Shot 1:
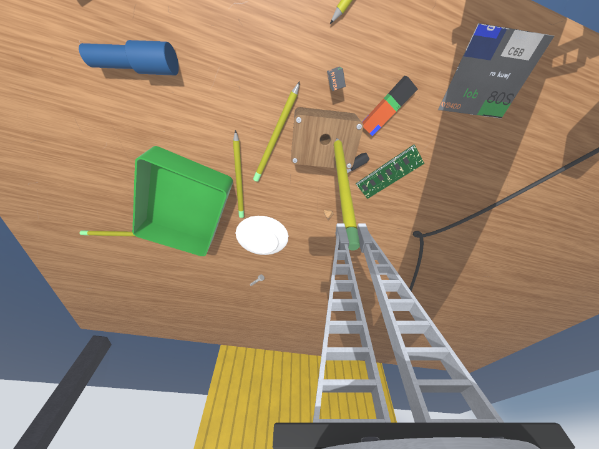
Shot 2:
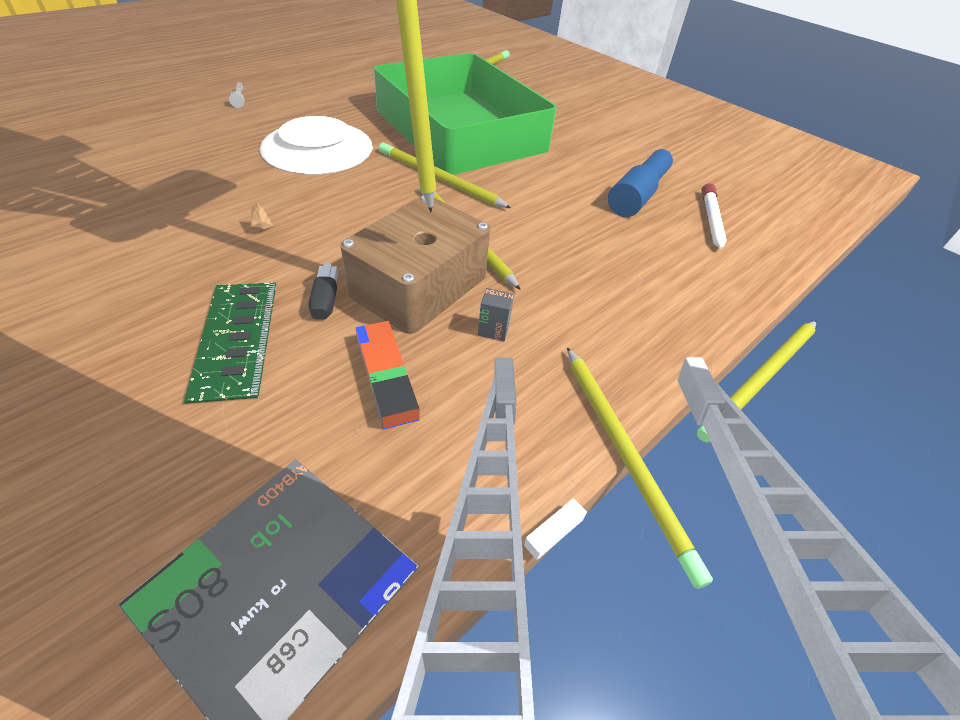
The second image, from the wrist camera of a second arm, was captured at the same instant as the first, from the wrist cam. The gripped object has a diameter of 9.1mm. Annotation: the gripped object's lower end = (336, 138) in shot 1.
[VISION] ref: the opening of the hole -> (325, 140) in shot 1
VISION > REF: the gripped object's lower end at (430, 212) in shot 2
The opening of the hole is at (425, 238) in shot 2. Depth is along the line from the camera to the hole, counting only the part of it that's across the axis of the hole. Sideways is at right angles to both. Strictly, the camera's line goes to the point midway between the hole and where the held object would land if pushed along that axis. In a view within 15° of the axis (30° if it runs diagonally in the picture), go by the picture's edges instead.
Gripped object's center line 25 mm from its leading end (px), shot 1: (338, 149)
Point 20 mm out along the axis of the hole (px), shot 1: (326, 145)
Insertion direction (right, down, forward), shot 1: [0.00, -0.63, 0.77]
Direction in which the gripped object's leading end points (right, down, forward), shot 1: [0.04, -0.75, 0.66]
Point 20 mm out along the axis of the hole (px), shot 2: (424, 210)
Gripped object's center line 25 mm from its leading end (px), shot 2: (425, 169)
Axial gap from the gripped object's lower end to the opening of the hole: 28 mm
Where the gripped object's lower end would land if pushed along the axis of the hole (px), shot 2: (430, 251)
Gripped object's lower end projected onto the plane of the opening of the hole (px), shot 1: (333, 130)
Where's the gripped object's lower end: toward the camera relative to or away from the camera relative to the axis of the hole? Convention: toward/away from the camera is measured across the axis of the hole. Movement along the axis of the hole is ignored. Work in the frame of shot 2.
Toward
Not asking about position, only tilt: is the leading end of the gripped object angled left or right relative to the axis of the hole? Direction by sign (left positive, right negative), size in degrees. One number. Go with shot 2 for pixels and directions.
-6
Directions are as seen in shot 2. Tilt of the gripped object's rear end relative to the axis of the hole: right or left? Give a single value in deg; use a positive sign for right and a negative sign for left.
-6
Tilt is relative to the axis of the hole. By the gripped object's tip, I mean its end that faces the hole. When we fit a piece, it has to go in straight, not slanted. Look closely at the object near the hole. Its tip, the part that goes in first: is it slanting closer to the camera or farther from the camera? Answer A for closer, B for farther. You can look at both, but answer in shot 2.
A
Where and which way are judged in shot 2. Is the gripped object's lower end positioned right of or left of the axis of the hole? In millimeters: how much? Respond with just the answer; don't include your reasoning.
Right, 4 mm
